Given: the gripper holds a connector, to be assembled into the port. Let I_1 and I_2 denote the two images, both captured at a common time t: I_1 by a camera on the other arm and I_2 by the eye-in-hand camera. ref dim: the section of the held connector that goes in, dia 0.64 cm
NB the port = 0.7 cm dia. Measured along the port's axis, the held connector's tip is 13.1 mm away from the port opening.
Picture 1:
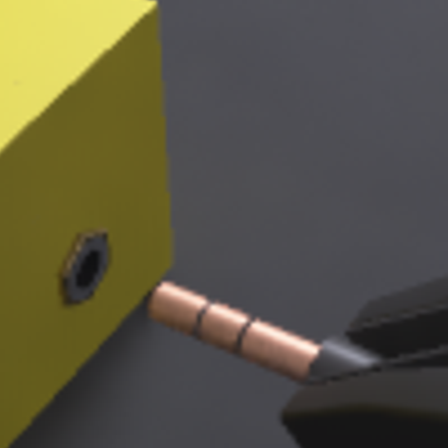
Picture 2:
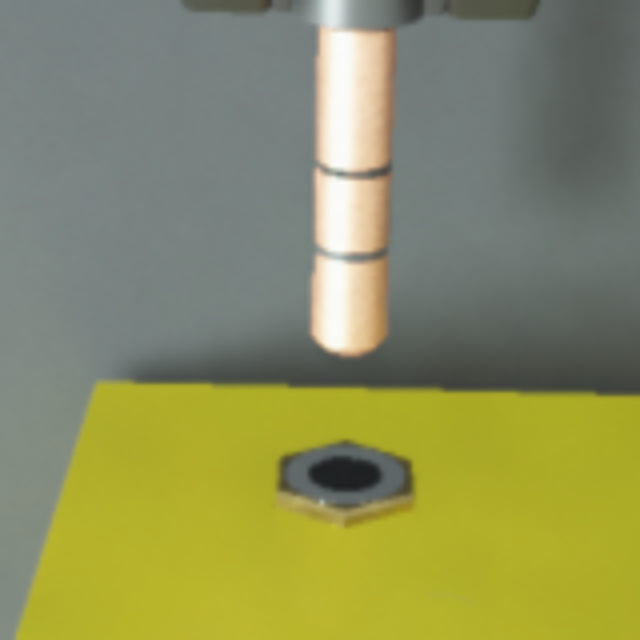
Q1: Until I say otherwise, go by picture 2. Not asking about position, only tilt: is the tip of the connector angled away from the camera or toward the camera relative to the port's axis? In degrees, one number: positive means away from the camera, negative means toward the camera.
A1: 0.3
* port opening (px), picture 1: (88, 269)
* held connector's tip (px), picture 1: (156, 299)
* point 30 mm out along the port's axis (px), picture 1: (247, 337)
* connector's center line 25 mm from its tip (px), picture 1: (293, 357)
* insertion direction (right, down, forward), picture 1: [-0.83, -0.32, 0.46]
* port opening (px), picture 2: (345, 474)
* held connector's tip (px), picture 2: (349, 343)
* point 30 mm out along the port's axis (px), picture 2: (353, 164)
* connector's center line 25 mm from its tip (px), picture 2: (356, 71)
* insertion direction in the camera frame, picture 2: [-0.02, 0.91, 0.42]
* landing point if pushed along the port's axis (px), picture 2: (346, 472)
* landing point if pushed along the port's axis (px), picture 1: (88, 270)
